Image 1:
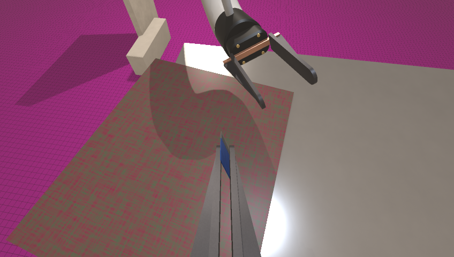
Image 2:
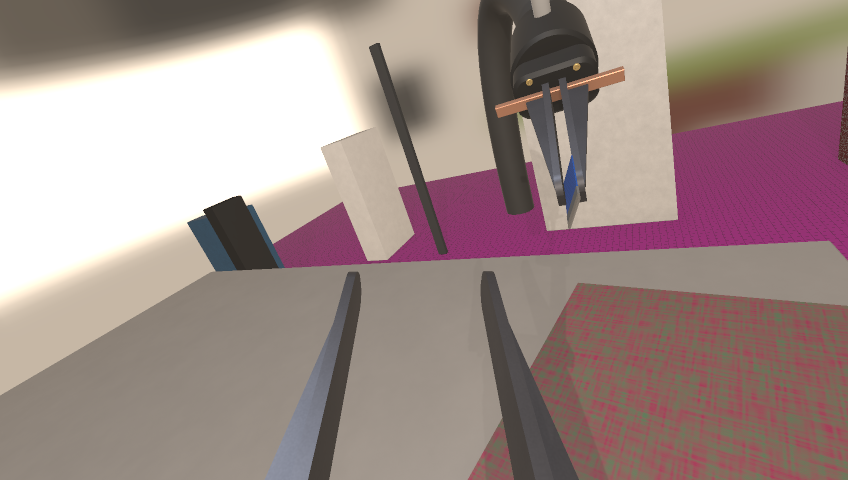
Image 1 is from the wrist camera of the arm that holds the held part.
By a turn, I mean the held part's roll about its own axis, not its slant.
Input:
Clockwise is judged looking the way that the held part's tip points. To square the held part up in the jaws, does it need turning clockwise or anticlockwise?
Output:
Clockwise
